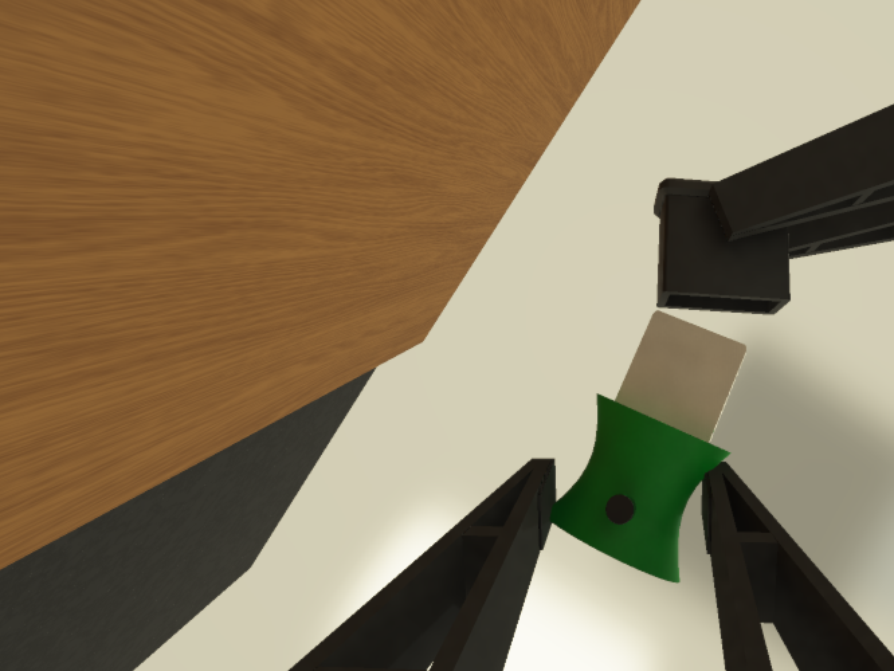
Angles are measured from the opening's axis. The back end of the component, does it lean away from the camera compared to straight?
Yes
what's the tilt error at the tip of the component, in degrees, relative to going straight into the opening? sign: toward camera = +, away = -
+4°
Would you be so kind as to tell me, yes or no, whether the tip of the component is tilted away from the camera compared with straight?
No
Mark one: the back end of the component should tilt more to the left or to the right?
right
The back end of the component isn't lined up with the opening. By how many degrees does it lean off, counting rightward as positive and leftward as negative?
-22°
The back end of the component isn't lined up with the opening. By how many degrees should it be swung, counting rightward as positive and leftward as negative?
+22°
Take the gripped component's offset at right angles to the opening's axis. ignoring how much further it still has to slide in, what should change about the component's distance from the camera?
make it farther
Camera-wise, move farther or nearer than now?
Farther
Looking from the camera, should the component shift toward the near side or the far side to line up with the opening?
Far side
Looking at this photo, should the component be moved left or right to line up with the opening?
It should be moved right.
